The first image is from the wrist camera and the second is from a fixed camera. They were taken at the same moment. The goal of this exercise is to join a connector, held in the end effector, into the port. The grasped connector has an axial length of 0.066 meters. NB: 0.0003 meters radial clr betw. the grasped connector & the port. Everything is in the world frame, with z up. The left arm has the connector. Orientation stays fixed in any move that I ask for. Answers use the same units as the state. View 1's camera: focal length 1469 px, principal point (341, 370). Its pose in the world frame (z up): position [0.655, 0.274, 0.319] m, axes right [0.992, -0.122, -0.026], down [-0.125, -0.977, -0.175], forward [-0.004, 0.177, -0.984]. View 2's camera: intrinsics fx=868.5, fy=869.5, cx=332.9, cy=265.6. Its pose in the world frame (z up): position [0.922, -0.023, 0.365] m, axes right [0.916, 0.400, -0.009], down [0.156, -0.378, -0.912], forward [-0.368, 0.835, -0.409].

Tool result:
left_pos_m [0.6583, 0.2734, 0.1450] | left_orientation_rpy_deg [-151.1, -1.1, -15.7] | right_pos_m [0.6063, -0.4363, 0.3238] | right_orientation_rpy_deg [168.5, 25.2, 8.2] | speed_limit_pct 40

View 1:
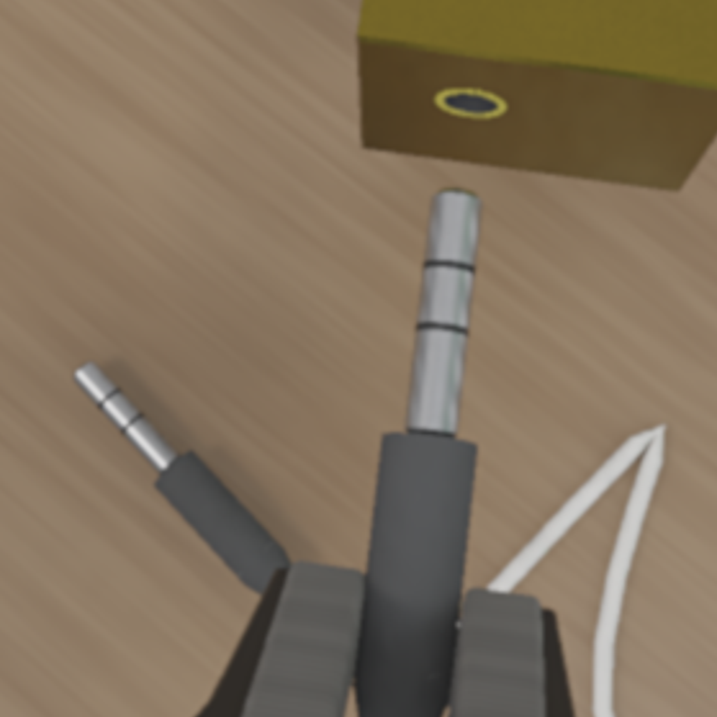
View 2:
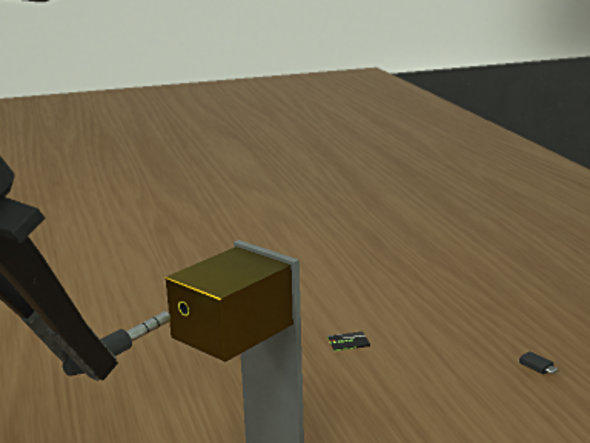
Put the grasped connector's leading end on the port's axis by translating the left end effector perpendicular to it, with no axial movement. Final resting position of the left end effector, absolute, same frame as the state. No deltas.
[0.6583, 0.2734, 0.1450]
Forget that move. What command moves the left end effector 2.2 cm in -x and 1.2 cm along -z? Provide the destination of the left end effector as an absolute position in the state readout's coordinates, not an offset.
[0.6363, 0.2734, 0.1330]
